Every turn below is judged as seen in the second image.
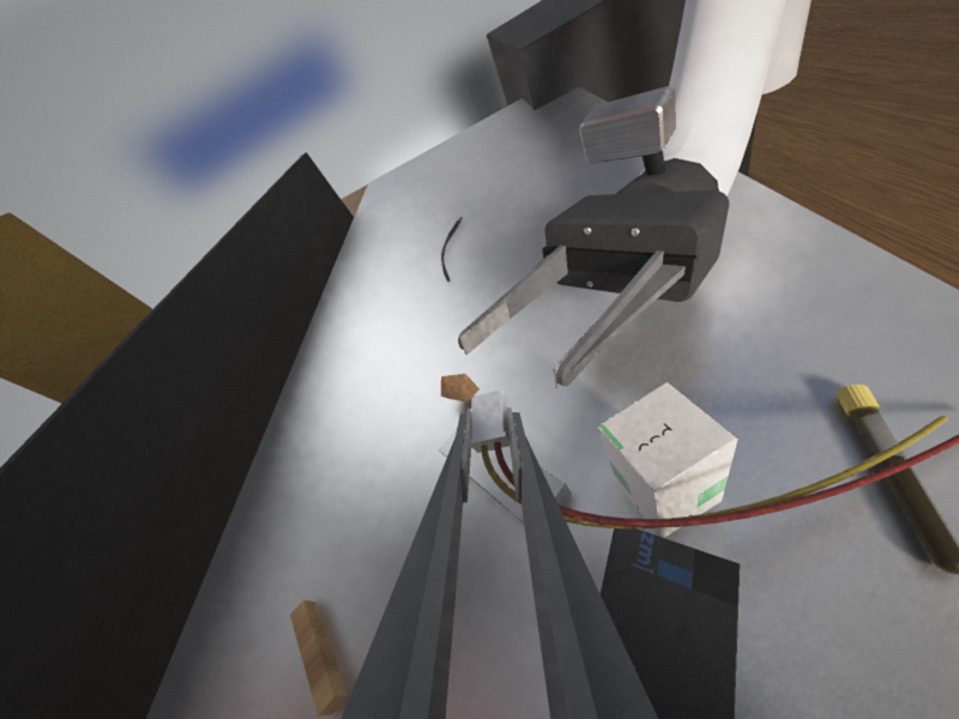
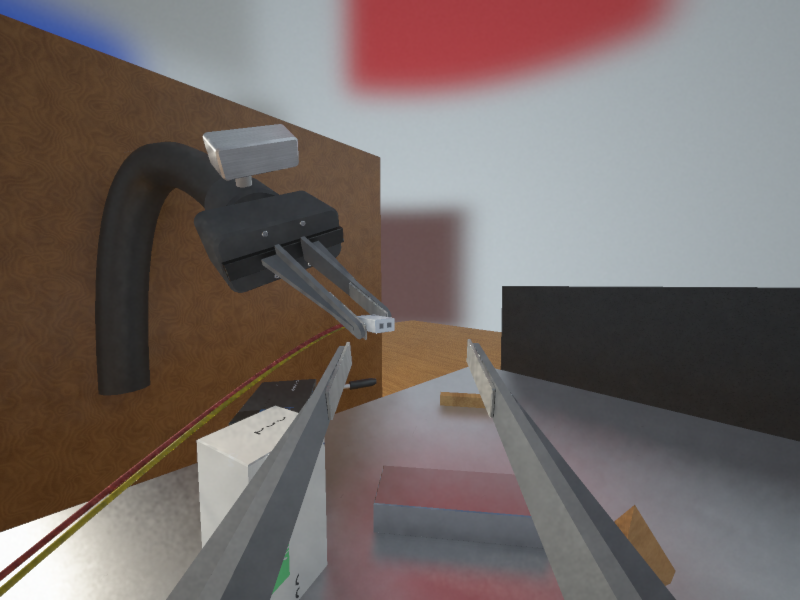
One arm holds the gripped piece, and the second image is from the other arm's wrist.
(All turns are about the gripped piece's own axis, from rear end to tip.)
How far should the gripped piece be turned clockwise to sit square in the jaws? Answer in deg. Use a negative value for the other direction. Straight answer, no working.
-22
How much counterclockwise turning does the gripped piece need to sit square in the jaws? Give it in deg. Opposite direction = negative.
+22
